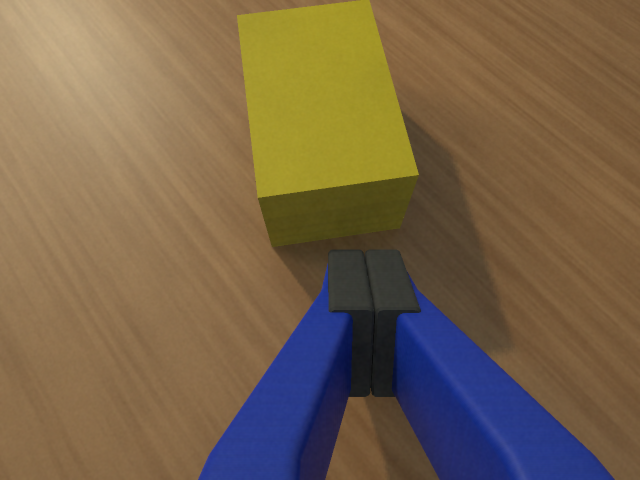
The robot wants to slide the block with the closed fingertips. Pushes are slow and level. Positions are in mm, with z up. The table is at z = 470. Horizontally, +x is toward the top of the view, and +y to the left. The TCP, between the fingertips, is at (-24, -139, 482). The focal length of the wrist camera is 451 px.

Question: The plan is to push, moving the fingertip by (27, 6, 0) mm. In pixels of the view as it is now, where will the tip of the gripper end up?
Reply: (340, 200)

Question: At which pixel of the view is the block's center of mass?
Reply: (320, 124)

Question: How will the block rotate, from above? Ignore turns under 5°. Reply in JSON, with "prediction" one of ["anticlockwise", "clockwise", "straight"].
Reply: {"prediction": "straight"}
